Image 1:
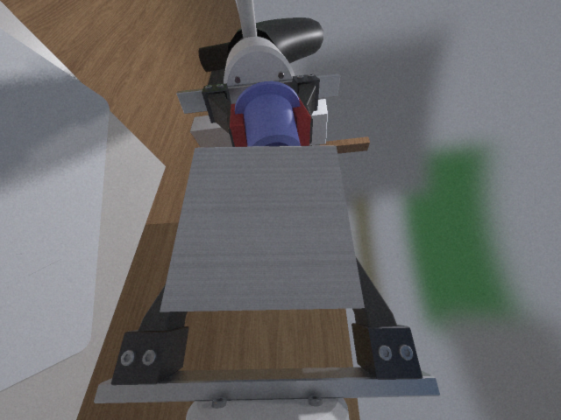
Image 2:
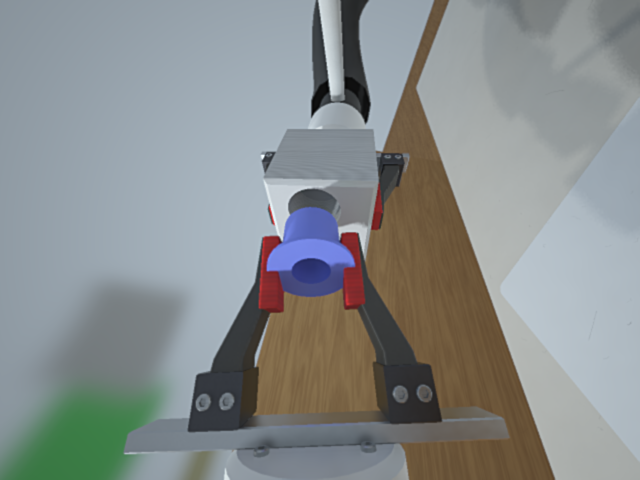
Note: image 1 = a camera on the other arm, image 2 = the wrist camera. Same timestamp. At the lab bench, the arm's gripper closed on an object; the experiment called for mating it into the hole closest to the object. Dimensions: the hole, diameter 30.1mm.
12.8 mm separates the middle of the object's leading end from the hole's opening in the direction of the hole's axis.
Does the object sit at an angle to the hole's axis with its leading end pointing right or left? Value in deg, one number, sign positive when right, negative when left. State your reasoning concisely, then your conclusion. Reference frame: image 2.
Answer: Leading end at [311, 229]
20 mm back along its center line: [311, 256]
If it were straight, that would be at [305, 259]
The difference has a component of 4.9 px right
At about 2.12 px/mm, that's 4.9 / 2.12 = 2.3 mm
Its back end leans asin(2.3 / 20) = 7° that way, so its leading end points left
Answer: -7
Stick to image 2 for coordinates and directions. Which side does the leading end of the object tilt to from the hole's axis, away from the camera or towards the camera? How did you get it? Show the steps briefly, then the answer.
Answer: Leading end at [311, 229]
20 mm back along its center line: [311, 256]
If it were straight, that would be at [305, 259]
The difference has a component of 3.3 px towards the camera
At about 1.27 px/mm, that's 3.3 / 1.27 = 2.6 mm
Its back end leans asin(2.6 / 20) = 7° that way, so its leading end points away from the camera
Answer: Away
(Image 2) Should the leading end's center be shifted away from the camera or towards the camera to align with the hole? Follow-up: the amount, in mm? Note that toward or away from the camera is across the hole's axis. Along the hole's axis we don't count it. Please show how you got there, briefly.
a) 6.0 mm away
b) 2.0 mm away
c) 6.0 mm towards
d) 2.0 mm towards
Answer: Image 2: leading end at [311, 229], hole at [314, 210]
Image 1: leading end at [275, 152], hole at [275, 169]
Let g be the gap along the axis, d the offset away from image 2's camera, and s the offset to the right in image 2
s ≈ 0.5 mm
In image 2 it looks 10.0 mm out along the axis: 0.66 g + 0.75 d = 10.0
In image 1 it looks 9.0 mm out along the axis: 0.8 g - 0.58 d - 0.14 s = 9.0
Solving: g = 12.8 mm, d = 2.0 mm
Answer: d
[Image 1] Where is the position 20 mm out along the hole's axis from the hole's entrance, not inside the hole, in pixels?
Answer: [274, 139]
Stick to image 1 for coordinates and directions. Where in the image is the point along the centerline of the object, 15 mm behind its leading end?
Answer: [271, 130]
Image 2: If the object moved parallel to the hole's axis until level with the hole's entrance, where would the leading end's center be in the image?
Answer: [314, 213]
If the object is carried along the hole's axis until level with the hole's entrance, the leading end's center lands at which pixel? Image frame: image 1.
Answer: [275, 172]
